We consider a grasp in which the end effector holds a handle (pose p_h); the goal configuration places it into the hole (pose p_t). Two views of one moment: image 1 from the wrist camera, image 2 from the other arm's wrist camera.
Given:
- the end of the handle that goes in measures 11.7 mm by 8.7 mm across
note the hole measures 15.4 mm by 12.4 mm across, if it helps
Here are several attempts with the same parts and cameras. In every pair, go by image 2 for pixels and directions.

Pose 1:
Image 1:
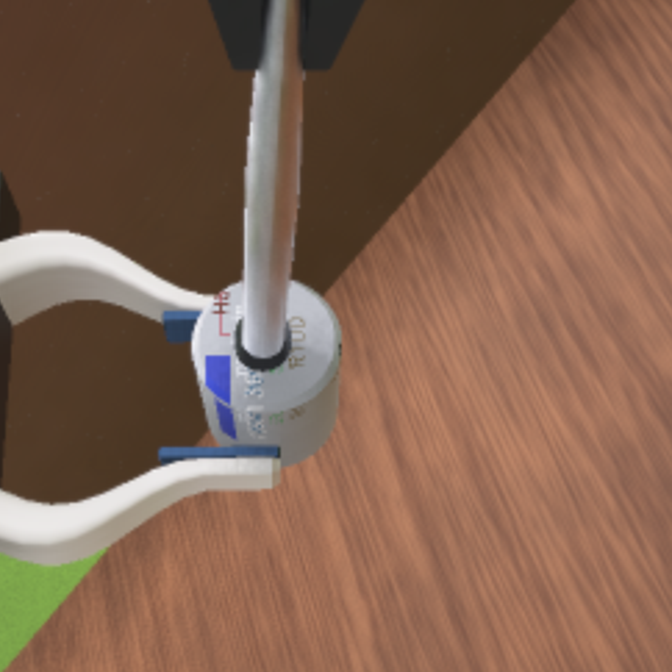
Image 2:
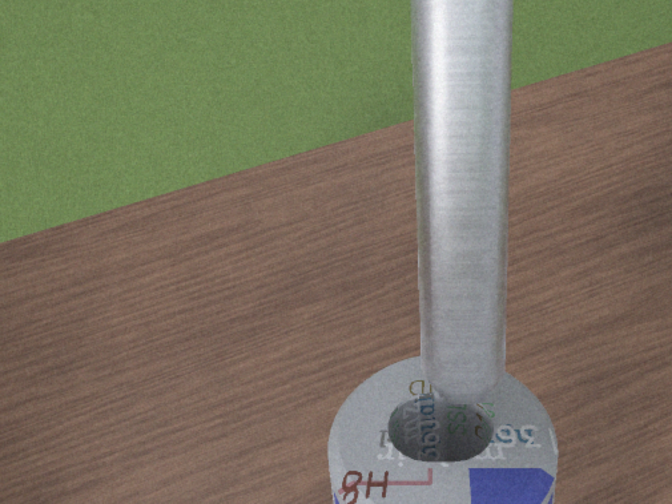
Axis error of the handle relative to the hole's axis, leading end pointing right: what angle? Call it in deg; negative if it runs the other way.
0
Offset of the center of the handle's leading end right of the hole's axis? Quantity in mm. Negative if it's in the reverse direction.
+3
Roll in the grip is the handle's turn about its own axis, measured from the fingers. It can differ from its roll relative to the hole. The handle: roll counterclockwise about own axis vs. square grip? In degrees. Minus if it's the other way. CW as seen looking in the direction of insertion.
0
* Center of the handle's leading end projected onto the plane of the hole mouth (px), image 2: (462, 423)
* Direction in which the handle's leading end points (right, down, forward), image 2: [0.02, 0.97, 0.23]

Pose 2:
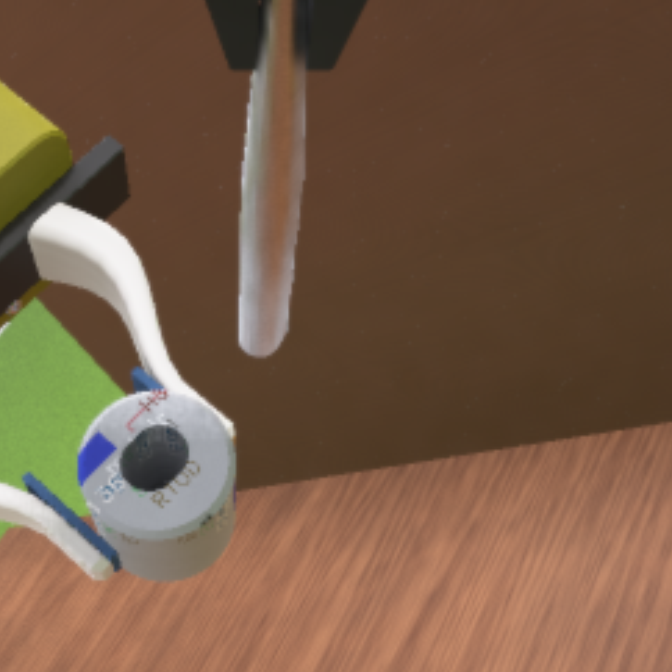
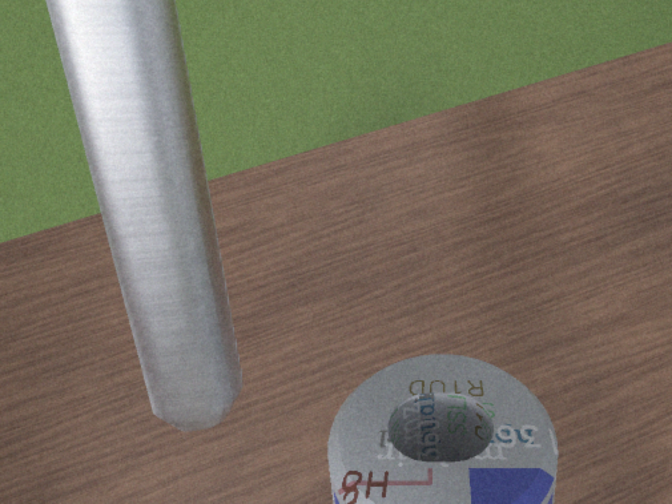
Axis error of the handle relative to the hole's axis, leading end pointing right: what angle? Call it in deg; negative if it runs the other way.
0
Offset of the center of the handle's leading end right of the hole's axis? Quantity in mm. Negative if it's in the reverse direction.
-33
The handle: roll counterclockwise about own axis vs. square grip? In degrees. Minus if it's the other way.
-29
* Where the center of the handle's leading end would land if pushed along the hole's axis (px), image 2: (206, 427)
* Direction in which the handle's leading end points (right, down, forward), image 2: [0.02, 0.95, 0.30]

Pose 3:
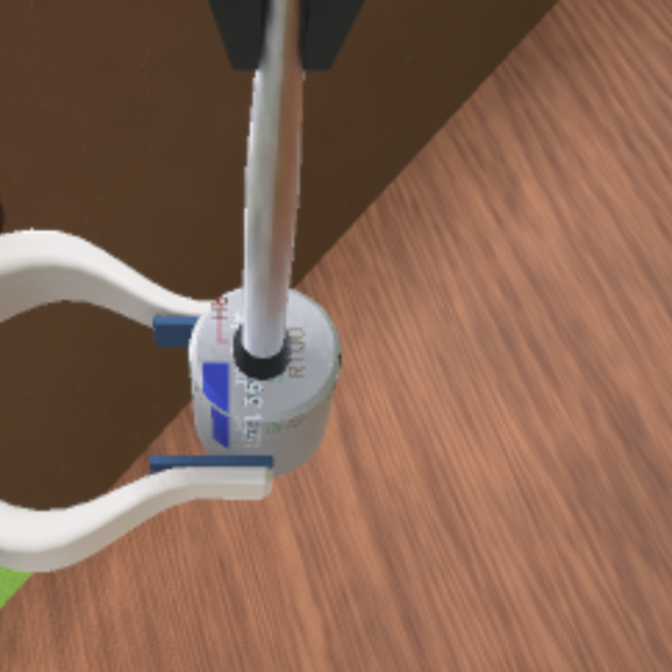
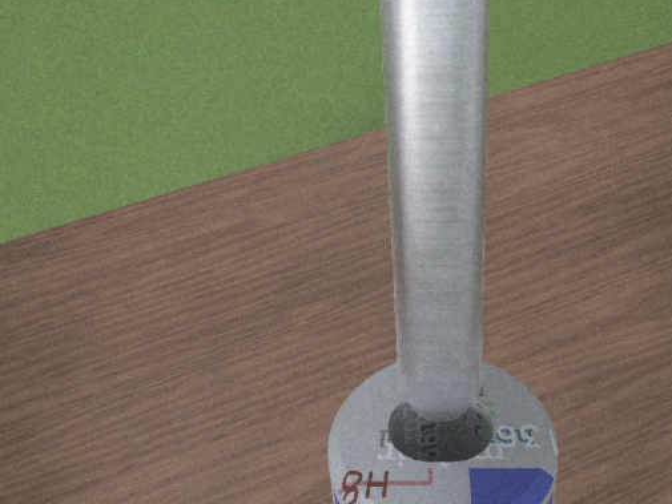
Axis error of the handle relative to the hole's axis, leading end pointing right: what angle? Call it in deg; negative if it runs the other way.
0
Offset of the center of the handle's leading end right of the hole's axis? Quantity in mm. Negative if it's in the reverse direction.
0
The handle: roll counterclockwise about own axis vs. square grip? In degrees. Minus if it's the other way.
0
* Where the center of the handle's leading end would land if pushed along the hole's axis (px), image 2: (440, 424)
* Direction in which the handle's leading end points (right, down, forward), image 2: [0.02, 0.95, 0.30]

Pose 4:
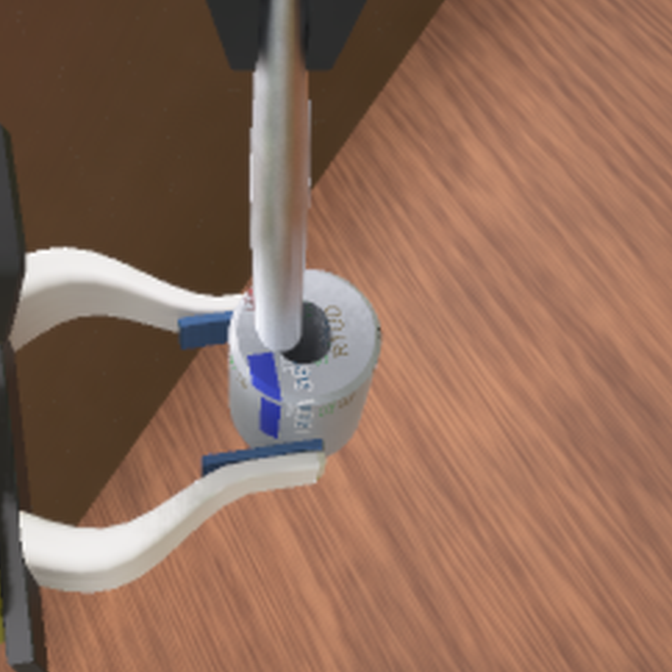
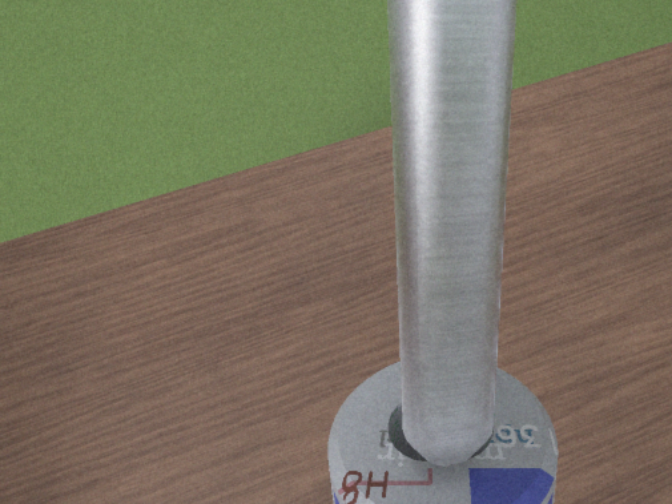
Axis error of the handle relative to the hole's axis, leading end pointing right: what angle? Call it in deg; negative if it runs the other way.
-1
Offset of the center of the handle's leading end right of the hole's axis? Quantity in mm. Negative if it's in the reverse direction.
+1
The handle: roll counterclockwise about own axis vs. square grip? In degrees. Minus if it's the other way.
+21
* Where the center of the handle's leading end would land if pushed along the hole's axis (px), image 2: (448, 458)
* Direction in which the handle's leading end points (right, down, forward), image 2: [0.01, 0.94, 0.33]

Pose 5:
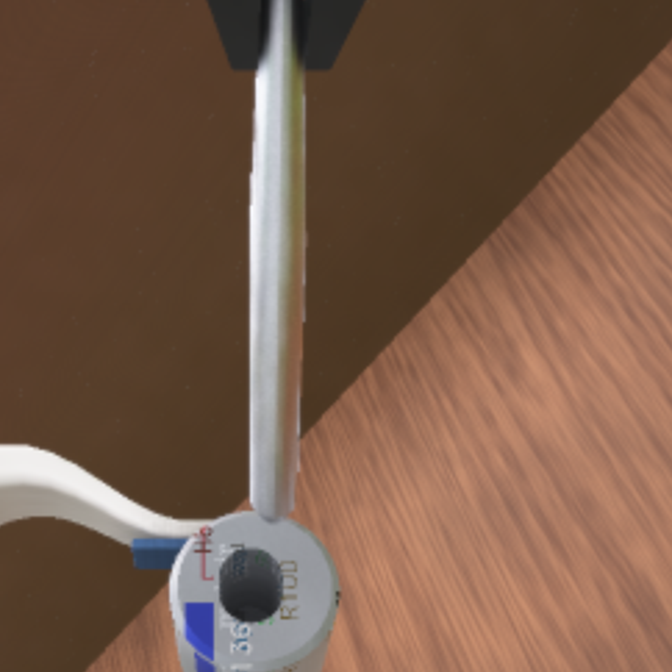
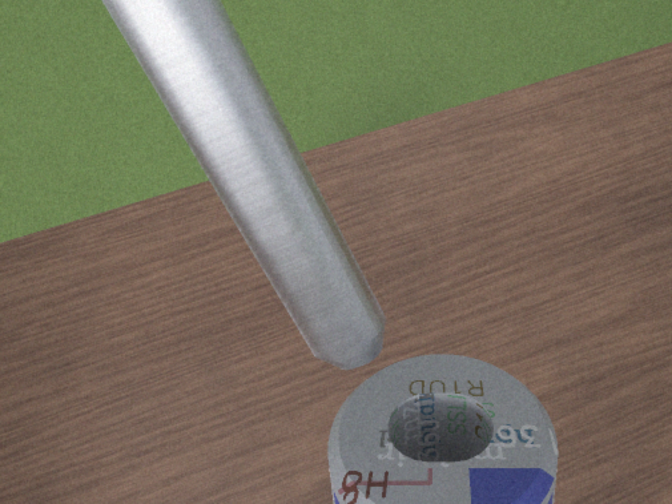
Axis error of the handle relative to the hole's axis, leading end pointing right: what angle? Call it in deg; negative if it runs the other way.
+22
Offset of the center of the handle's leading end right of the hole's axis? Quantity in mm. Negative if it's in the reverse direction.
-11
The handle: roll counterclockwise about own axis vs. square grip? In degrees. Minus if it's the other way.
0
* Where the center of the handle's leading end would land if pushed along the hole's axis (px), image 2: (364, 402)
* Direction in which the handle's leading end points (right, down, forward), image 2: [0.39, 0.88, 0.28]
